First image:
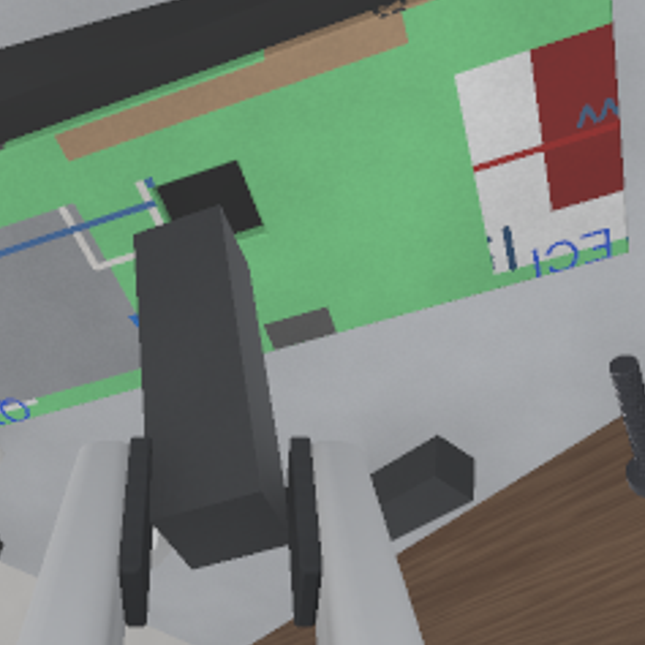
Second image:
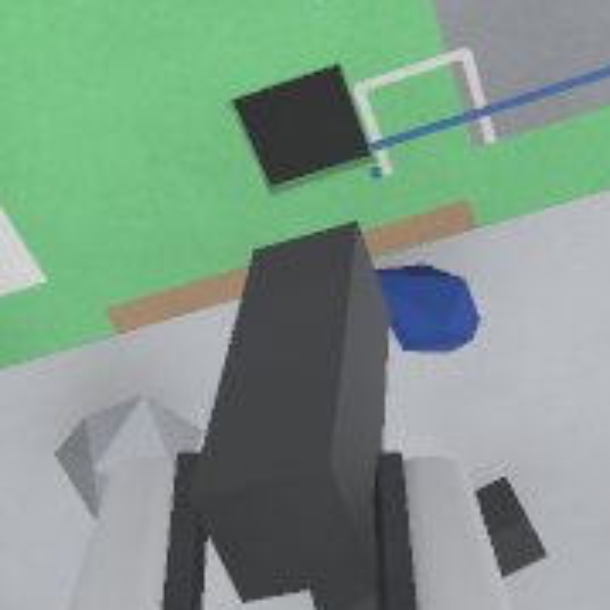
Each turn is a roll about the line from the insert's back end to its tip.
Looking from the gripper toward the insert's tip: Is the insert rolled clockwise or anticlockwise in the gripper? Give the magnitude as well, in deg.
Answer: 19.8° anticlockwise
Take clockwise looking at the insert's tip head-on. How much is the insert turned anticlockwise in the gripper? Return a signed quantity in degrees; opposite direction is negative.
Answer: -19.8
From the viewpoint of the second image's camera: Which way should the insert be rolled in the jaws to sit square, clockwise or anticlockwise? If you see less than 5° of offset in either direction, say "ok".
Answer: Clockwise
